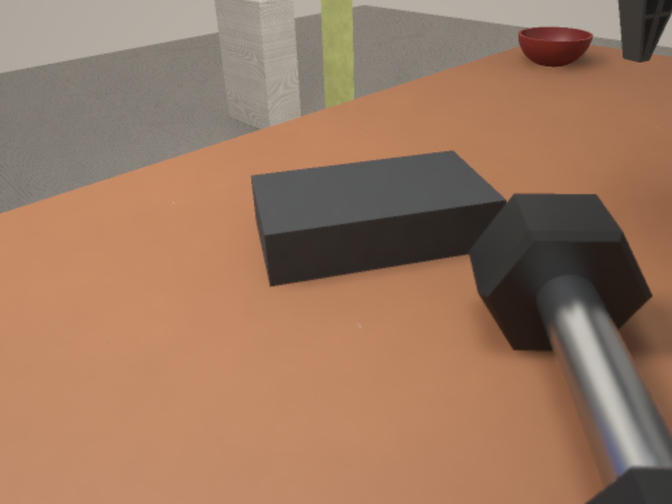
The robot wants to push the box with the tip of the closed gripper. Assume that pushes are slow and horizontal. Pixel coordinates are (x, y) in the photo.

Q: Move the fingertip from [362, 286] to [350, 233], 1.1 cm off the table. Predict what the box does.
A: It slides, and turns clockwise by about 10° (seen from above).

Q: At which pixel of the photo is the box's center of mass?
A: [371, 210]

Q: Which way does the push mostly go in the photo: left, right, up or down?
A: up
